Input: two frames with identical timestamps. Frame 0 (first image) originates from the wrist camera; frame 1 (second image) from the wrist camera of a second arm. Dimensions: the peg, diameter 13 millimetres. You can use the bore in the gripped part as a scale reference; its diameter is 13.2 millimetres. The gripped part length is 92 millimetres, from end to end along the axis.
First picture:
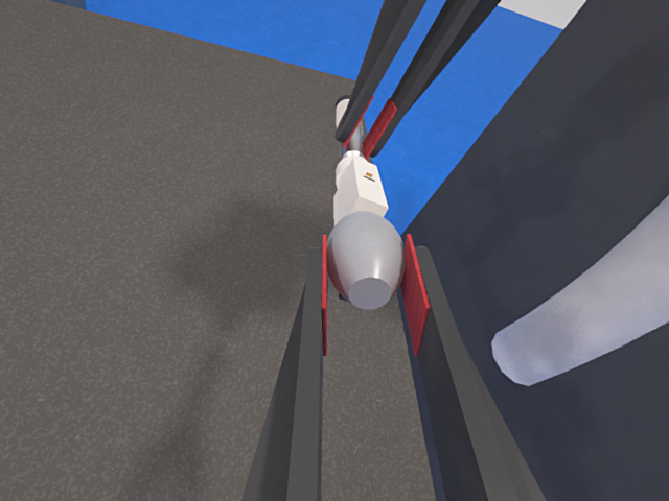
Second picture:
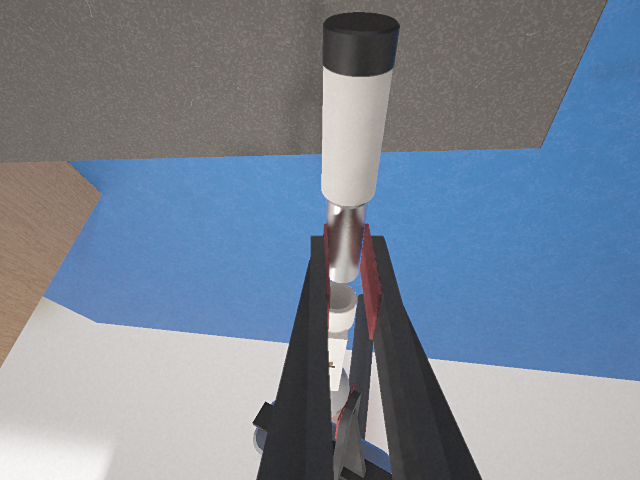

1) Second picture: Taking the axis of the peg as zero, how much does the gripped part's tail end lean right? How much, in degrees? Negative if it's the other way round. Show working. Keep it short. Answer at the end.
Leading end at (336, 296)
30 mm back along its center line: (330, 340)
If it were straight, that would be at (333, 334)
The difference has a component of 2.7 px left
At about 2.17 px/mm, that's 2.7 / 2.17 = 1.2 mm
Its tail end leans asin(1.2 / 30) = 2° that way, so its leading end points right
Answer: -2
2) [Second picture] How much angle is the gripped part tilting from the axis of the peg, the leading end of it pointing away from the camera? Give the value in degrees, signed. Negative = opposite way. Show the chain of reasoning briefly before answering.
Leading end at (336, 296)
30 mm back along its center line: (330, 340)
If it were straight, that would be at (333, 334)
The difference has a component of 6.1 px toward the camera
At about 1.96 px/mm, that's 6.1 / 1.96 = 3.1 mm
Its tail end leans asin(3.1 / 30) = 6° that way, so its leading end points away from the camera
Answer: 6
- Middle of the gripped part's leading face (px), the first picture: (353, 172)
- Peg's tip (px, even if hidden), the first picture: (353, 163)
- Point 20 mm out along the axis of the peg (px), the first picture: (355, 183)
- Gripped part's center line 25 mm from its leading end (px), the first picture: (356, 193)
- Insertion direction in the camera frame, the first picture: [0.01, -0.64, 0.77]
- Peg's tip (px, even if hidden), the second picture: (341, 273)
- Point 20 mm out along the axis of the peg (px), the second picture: (339, 303)
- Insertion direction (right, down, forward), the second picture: [-0.01, -0.72, -0.70]
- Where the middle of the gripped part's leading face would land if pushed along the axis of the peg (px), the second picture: (337, 276)
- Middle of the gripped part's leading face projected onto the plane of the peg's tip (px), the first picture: (352, 160)
